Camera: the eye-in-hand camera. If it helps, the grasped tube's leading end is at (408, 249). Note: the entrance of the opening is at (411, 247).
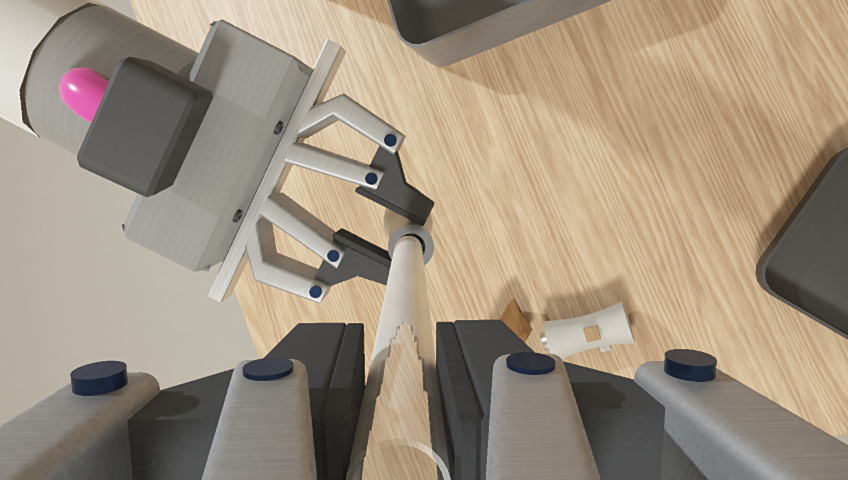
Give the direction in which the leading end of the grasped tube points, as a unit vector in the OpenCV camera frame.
[-0.02, -0.12, 0.99]
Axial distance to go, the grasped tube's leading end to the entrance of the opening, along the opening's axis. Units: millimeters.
Can't tell exactly from nearly end-on: about 0 to 19 mm. A look from the side would help.
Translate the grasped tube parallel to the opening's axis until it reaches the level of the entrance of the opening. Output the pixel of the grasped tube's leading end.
(407, 243)
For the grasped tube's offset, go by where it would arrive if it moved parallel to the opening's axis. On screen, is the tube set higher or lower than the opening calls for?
higher
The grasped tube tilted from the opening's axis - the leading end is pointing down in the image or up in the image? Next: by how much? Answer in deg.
3 degrees down
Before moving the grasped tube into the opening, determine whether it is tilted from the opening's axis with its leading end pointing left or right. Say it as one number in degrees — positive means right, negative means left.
1
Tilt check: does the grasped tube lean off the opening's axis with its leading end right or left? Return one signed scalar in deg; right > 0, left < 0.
1
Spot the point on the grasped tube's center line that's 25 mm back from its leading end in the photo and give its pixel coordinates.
(407, 260)
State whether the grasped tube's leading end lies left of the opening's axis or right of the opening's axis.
Left
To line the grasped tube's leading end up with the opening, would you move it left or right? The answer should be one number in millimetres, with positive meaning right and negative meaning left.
1.2
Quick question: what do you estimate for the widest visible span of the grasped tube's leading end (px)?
27
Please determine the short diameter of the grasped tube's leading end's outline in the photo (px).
27
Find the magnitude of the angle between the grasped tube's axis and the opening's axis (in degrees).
3
